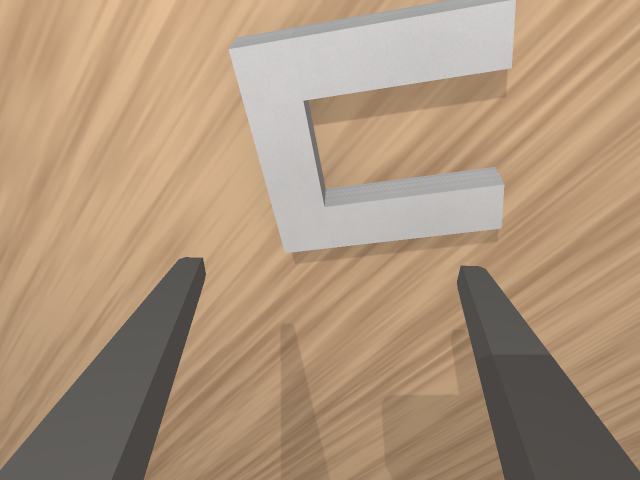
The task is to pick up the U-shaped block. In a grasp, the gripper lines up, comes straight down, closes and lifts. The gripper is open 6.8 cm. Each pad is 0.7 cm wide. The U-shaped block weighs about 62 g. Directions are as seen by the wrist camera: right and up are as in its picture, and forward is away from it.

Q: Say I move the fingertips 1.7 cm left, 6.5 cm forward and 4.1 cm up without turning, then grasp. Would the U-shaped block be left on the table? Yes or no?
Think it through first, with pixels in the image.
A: Open fingertips: [200, 156] and [369, 161]
Their height above the table: 0.5 cm
Way in: clear.
The fingers overlap it by 0.9 cm from their tips.
Width at the pads: 2.2 cm
Once gripped, the pads press on it about 10° from head-on.
Weight: about 62 g
Center of mass: [360, 142], 3.0 cm horizontally from the middle of where it's gripped
The pads can hold that.
Answer: No

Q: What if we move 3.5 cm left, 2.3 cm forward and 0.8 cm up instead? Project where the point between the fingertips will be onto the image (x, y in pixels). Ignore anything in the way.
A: [219, 240]

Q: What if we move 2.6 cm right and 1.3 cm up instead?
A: [427, 222]
